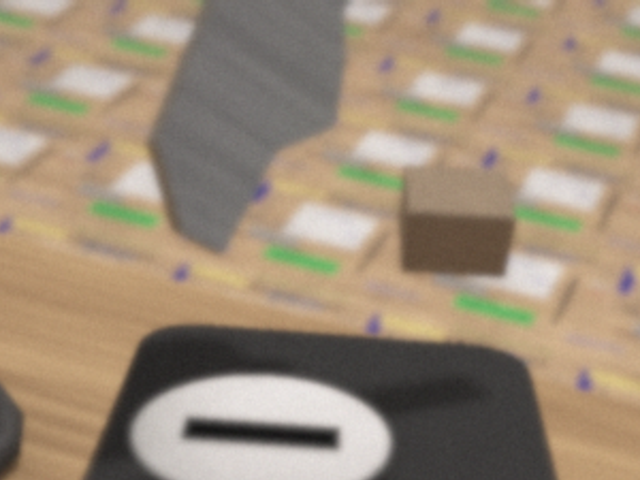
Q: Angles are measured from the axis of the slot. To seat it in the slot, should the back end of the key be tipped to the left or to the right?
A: left
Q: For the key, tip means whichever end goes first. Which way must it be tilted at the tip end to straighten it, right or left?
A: right
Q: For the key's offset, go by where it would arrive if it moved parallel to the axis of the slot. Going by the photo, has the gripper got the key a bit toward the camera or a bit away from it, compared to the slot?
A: A bit away from the camera, 2 mm.
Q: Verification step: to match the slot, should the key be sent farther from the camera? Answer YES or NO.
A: NO
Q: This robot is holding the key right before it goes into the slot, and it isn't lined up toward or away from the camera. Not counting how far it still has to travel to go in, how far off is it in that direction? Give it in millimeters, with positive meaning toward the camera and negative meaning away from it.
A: -2 mm
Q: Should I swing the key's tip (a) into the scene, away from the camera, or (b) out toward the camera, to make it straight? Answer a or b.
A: a
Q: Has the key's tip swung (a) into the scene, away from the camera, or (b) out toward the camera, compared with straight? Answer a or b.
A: b
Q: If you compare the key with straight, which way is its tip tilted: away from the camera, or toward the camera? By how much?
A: Toward the camera, 26 degrees
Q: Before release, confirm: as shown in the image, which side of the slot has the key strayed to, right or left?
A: Left
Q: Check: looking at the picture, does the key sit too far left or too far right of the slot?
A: Too far left
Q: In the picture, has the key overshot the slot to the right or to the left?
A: It has overshot to the left.
